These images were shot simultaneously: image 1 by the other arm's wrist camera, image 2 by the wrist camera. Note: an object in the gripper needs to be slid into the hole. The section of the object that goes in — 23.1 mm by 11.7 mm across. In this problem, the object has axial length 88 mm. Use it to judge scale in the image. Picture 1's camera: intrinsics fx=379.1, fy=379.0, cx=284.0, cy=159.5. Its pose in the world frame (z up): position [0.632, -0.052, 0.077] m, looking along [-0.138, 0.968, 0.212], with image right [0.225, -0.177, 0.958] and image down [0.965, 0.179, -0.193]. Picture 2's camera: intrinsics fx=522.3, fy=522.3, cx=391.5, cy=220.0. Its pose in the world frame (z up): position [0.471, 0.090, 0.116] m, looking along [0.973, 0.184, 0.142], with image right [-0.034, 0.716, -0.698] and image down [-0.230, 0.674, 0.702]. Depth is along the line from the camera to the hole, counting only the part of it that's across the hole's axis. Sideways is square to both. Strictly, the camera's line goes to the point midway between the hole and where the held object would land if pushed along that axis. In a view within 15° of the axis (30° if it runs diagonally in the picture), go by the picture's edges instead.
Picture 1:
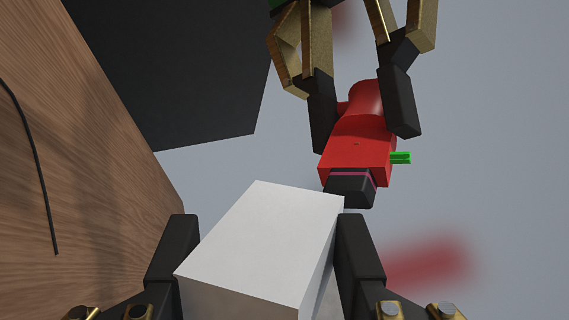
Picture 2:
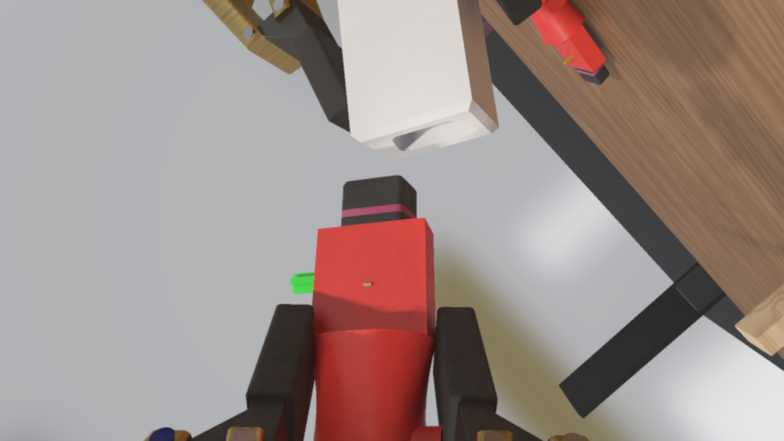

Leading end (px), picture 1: (344, 199)
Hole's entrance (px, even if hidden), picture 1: (295, 210)
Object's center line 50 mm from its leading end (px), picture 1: (364, 135)
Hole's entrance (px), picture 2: (431, 135)
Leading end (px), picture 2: (377, 186)
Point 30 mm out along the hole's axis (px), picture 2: (444, 232)
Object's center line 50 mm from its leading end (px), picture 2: (373, 348)
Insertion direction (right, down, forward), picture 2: [-0.11, -0.97, 0.21]
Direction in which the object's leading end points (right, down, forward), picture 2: [0.01, -0.91, 0.42]
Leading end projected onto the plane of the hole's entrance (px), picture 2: (373, 149)
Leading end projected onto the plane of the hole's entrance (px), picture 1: (339, 214)
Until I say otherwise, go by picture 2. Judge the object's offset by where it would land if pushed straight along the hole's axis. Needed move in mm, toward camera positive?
5 mm
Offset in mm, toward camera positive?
-5 mm
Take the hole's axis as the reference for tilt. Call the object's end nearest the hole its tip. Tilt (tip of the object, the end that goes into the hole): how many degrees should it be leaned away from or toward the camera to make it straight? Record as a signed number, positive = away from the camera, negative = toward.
-13°
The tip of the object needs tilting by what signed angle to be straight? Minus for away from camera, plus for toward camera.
+13°
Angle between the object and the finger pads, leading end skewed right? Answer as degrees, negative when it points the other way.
0
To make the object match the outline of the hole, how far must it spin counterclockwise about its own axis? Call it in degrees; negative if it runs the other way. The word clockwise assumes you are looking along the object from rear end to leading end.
13
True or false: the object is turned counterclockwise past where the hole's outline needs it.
False
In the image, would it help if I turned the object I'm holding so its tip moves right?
No
